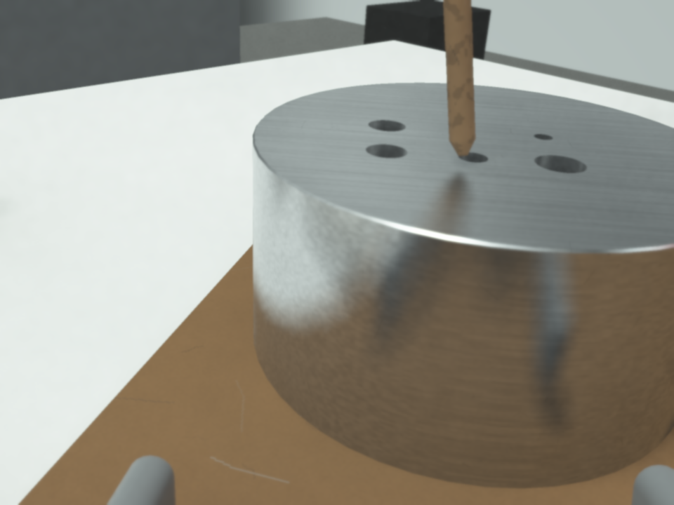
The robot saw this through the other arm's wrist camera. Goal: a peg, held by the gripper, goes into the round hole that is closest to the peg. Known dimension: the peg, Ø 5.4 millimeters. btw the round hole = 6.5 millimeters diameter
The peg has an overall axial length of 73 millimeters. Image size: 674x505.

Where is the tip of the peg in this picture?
(462, 155)
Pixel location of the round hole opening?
(473, 157)
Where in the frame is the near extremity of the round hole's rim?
(472, 162)
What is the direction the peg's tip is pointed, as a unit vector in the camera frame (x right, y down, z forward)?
[0.09, 0.96, 0.27]
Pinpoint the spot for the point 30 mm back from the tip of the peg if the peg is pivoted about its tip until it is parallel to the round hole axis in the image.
(484, 3)
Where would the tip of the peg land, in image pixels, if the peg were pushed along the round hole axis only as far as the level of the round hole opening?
(461, 165)
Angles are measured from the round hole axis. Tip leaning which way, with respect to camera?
Toward the camera.
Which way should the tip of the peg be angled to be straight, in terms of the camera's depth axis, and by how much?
Away from the camera, 10°
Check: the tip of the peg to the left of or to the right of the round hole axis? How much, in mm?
left, 2 mm
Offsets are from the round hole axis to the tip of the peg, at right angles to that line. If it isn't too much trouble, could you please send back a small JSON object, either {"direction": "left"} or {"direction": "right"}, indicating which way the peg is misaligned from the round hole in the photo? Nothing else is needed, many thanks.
{"direction": "left"}
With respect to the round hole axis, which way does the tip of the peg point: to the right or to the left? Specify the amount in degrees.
right, 10 degrees
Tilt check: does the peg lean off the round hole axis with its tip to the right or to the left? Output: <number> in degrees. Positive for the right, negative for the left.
+10
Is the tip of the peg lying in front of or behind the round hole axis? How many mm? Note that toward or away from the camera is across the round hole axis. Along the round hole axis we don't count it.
in front, 6 mm
